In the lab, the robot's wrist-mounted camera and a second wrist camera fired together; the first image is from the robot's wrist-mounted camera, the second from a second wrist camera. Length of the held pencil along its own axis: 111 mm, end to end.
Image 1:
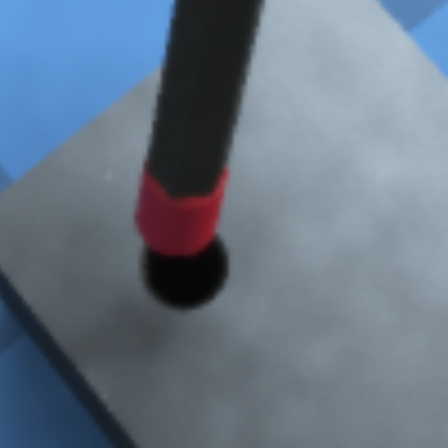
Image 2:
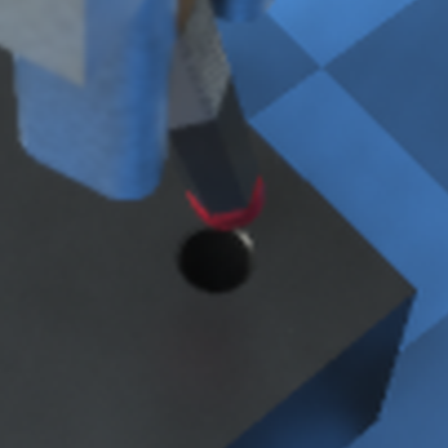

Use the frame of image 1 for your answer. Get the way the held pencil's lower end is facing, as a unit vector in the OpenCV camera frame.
[-0.13, 0.69, 0.71]
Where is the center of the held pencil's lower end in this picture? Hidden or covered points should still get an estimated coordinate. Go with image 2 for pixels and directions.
(228, 195)
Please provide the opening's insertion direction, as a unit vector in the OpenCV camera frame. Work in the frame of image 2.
[0.02, 0.46, 0.89]
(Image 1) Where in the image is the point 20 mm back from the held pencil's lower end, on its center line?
(196, 115)
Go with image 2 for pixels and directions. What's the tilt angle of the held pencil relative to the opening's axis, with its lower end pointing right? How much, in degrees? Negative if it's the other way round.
4
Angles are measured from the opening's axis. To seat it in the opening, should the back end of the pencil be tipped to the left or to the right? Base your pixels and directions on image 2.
right
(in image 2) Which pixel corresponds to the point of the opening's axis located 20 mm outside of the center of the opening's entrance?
(221, 184)
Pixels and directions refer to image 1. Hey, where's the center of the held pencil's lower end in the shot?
(175, 223)
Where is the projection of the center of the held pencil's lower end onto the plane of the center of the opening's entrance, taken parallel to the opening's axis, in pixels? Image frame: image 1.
(176, 259)
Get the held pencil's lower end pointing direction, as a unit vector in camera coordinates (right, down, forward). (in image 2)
[0.13, 0.15, 0.98]
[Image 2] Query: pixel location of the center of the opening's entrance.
(215, 257)
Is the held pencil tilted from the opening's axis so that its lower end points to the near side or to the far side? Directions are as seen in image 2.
far side
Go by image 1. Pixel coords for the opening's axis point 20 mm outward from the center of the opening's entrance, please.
(183, 225)
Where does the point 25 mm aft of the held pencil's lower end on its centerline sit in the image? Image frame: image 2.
(214, 160)
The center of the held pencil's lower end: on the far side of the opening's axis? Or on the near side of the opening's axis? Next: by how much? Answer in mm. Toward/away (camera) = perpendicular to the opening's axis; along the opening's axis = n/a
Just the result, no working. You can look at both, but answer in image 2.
near side, 0.5 mm
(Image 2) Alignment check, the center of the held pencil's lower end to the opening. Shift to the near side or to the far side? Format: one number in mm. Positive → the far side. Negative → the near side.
0.5
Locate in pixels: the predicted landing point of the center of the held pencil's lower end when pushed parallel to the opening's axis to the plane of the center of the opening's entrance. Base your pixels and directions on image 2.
(222, 261)
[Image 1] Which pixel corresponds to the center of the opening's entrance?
(184, 264)
